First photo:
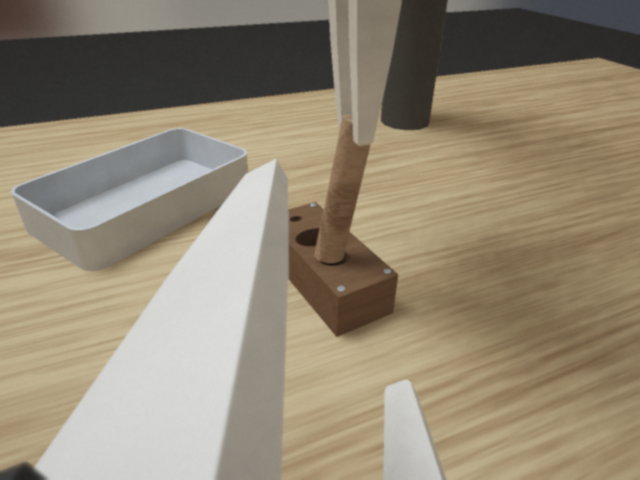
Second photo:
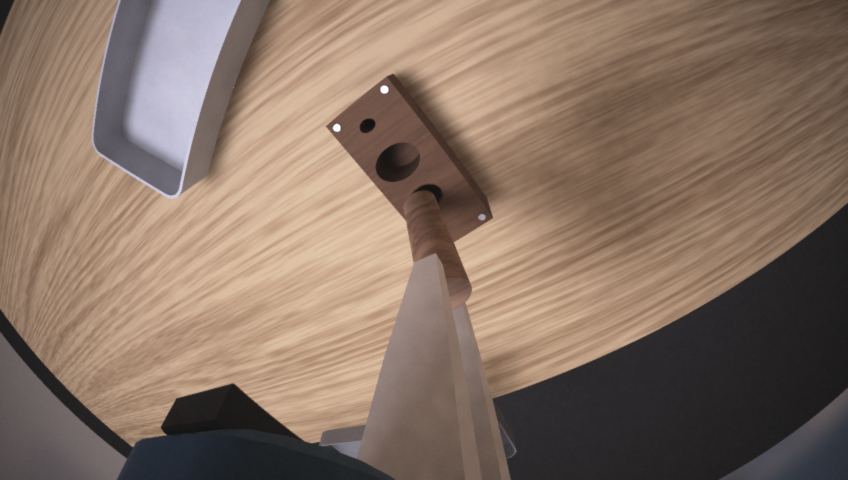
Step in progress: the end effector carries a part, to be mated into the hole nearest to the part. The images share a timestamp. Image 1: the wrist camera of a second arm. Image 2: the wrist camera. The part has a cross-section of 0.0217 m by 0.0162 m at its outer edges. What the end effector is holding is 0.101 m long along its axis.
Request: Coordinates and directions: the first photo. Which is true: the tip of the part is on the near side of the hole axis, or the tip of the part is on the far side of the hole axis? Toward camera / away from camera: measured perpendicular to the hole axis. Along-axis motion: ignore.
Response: Near side

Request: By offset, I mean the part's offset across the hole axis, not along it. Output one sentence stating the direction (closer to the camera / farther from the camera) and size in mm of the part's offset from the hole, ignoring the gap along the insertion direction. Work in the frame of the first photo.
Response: The part is 2.3 mm closer to the camera.

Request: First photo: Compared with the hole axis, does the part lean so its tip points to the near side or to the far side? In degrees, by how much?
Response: 2 degrees to the near side

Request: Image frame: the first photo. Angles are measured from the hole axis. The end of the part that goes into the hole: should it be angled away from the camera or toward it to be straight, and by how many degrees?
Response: Away from the camera, 2°

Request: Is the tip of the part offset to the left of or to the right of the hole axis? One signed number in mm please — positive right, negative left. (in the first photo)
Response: -4.3

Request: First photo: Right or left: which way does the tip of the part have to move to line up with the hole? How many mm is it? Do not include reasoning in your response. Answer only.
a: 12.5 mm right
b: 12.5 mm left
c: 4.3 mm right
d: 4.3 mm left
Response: c

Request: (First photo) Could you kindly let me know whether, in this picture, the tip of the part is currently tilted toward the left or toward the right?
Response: The tip is tilted toward the left.

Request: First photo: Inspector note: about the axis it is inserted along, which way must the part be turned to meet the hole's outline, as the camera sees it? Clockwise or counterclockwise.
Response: counterclockwise

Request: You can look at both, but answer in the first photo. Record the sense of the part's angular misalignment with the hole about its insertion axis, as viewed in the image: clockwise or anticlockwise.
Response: clockwise
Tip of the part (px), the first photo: (329, 255)
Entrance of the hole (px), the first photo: (335, 257)
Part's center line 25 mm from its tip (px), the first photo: (335, 226)
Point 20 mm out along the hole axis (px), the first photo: (336, 234)
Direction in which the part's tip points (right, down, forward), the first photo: [-0.17, 0.82, 0.54]
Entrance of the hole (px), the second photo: (426, 198)
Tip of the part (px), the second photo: (419, 203)
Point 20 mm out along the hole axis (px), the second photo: (425, 211)
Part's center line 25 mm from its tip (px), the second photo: (424, 219)
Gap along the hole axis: 2.9 mm
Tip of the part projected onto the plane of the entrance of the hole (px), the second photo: (419, 201)
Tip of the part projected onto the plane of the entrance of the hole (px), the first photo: (329, 259)
